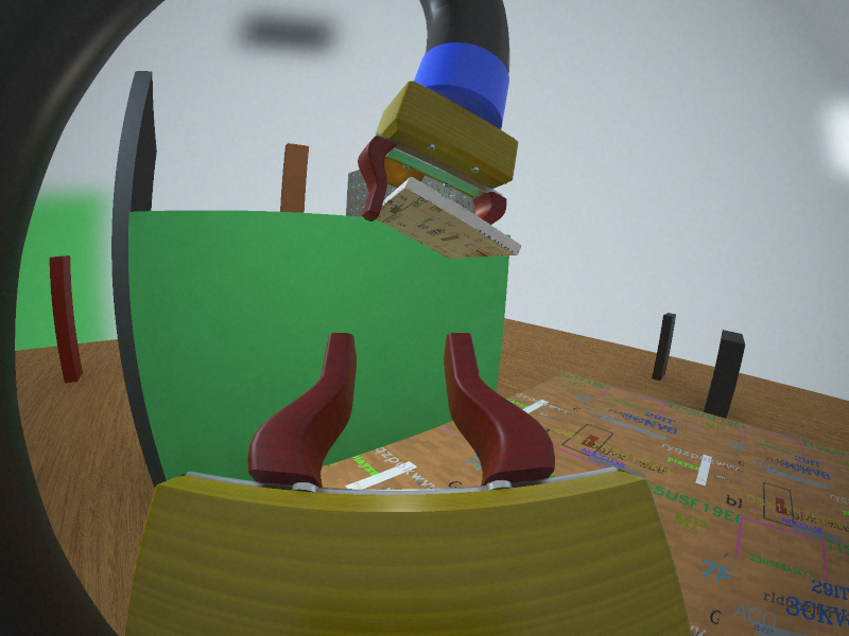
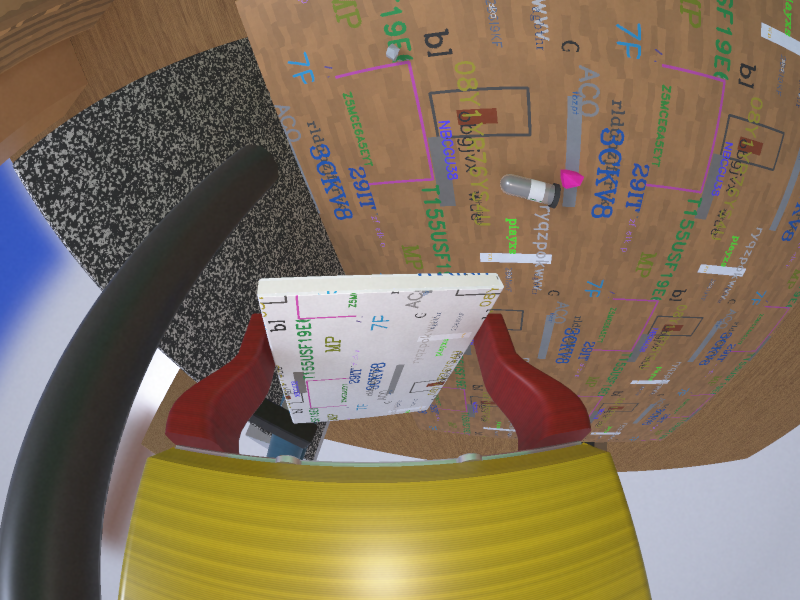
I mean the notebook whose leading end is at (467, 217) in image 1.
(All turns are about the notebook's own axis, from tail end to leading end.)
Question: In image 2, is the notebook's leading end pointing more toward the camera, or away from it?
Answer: away
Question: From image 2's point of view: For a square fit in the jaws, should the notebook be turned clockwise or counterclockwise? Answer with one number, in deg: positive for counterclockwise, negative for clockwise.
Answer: -9
